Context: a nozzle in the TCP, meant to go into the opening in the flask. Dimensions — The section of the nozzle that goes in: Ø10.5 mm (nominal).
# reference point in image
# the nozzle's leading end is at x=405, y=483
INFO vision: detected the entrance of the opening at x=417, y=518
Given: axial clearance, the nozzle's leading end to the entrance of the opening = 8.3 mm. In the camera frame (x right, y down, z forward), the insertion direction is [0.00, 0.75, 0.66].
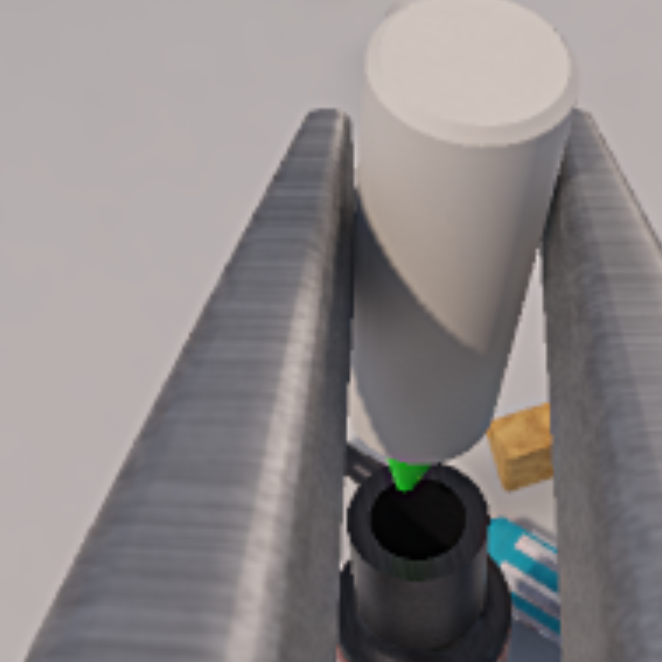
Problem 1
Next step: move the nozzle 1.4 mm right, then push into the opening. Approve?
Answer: Not yet. Tilt the nozzle's back end 5° left and 6° farther from the camera, pivoting on its tip. Then make that move, and push it straight in.
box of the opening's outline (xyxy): [369, 478, 466, 560]
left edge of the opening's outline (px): x=369, y=519
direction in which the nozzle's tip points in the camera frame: [-0.10, 0.68, 0.72]
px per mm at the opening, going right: 8.2
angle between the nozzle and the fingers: 85°
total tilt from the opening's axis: 8°
